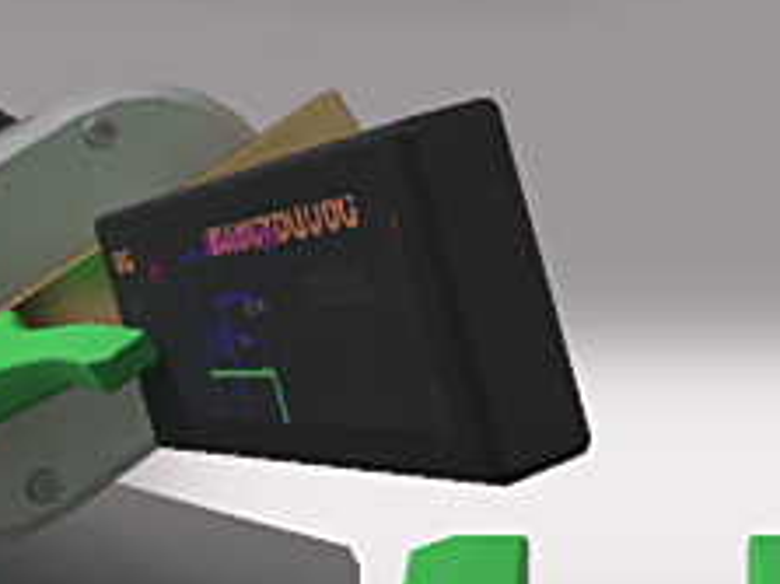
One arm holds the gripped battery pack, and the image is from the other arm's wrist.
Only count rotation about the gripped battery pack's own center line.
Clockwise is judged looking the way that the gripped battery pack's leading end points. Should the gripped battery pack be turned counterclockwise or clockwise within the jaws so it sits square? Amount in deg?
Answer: clockwise, 18 degrees
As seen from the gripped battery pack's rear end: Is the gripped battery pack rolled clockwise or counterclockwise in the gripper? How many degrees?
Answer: counterclockwise, 18 degrees
